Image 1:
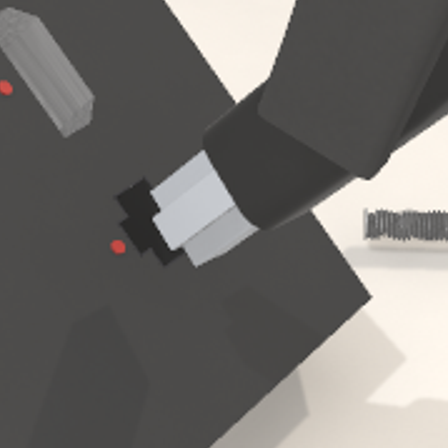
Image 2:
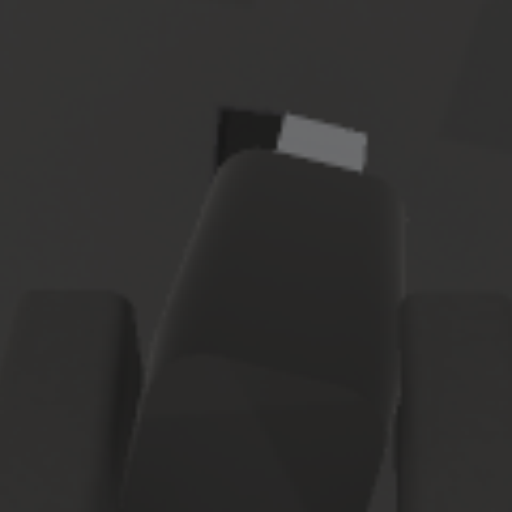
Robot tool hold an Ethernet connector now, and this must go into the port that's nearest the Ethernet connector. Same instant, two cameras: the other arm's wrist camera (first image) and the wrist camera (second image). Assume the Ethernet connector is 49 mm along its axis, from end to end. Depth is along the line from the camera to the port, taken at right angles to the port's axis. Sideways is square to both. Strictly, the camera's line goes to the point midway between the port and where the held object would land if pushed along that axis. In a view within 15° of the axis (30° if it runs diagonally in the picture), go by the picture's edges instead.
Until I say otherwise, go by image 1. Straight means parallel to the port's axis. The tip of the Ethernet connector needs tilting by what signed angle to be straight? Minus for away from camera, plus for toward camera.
-2.0°
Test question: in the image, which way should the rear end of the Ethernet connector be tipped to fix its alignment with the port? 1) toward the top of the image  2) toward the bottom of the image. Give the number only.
2
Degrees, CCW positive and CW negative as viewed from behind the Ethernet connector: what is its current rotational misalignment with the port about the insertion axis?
-7.7°
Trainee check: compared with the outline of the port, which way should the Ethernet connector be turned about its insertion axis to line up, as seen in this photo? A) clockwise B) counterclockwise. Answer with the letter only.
B
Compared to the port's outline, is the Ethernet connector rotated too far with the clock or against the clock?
with
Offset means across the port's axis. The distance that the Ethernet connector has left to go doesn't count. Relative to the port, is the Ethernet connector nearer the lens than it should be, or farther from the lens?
Nearer
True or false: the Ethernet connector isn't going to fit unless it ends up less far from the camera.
False
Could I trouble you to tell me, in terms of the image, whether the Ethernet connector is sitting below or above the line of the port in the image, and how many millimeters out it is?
Below, 2.8 mm
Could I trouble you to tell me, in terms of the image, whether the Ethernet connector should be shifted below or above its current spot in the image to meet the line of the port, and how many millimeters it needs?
Above, 2.8 mm
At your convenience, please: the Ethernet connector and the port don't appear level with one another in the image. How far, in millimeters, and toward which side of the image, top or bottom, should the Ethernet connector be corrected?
Toward the top, 2.8 mm
